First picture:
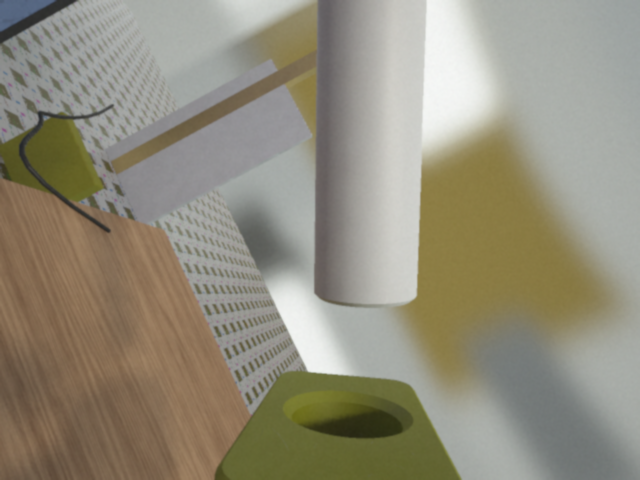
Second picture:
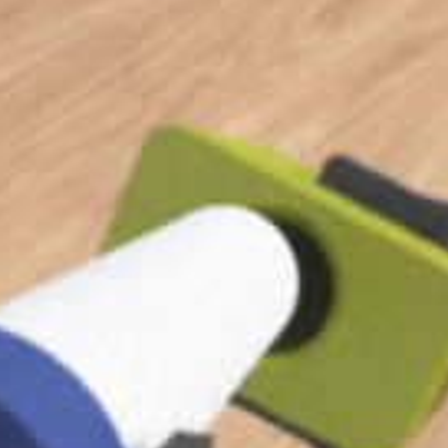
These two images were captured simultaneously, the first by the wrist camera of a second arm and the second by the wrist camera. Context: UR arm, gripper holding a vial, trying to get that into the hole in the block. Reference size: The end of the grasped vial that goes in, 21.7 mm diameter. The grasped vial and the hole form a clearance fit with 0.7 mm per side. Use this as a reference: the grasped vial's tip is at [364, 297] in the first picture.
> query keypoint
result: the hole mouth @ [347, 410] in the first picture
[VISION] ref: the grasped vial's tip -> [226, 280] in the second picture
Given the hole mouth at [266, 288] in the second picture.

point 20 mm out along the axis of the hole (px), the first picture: [354, 315]
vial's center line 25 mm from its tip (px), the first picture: [367, 178]
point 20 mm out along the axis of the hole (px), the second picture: [234, 293]
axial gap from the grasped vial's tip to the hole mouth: 23.8 mm
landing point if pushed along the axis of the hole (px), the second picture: [265, 275]
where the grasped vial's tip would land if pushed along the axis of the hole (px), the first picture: [356, 410]

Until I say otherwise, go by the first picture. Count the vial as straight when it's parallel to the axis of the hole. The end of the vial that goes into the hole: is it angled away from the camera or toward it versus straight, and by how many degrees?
Away from the camera, 8°

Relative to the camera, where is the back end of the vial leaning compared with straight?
Toward the camera

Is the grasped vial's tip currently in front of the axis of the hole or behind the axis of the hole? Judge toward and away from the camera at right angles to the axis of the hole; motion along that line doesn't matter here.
behind

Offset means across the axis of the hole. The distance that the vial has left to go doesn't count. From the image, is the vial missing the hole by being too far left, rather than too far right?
No

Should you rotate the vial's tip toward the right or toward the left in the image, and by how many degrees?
Toward the left, 3°

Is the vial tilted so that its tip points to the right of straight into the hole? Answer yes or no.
yes

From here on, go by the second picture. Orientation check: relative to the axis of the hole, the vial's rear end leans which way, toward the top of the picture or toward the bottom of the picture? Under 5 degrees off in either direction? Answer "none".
down

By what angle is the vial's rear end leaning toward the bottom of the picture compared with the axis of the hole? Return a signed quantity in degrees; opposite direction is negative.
6
